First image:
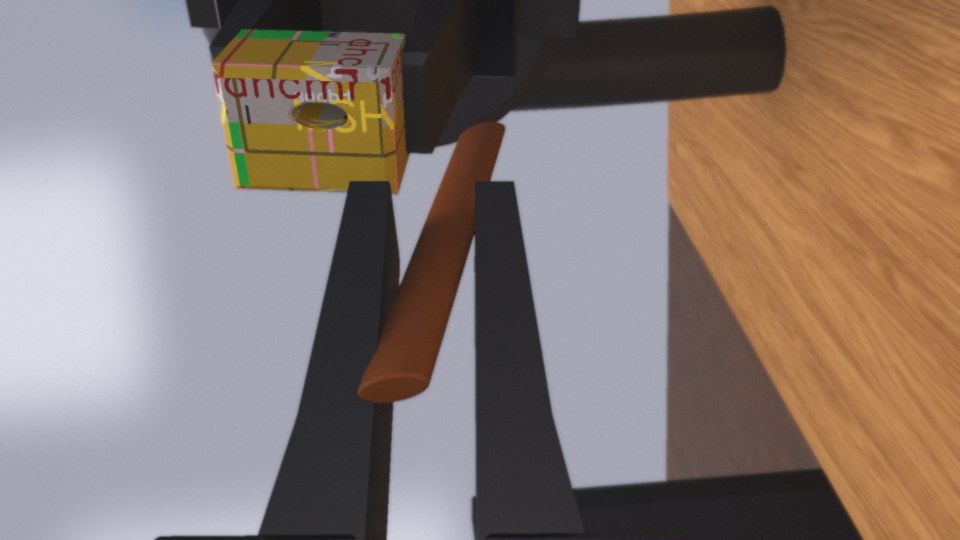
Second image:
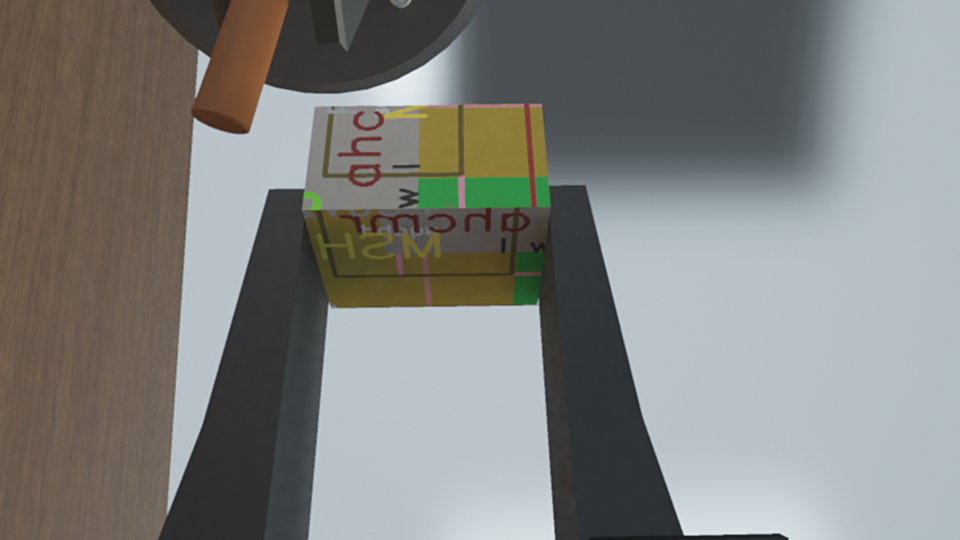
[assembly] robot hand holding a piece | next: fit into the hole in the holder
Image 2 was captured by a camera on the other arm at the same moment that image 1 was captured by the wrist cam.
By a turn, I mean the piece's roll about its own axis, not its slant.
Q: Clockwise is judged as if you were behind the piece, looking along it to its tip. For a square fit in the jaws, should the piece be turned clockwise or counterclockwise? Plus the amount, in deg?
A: 24 degrees clockwise

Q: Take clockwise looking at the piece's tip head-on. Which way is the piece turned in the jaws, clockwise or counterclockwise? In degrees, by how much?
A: 24 degrees clockwise

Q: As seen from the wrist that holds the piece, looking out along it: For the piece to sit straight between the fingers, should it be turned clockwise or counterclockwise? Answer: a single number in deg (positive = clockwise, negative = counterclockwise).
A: 24
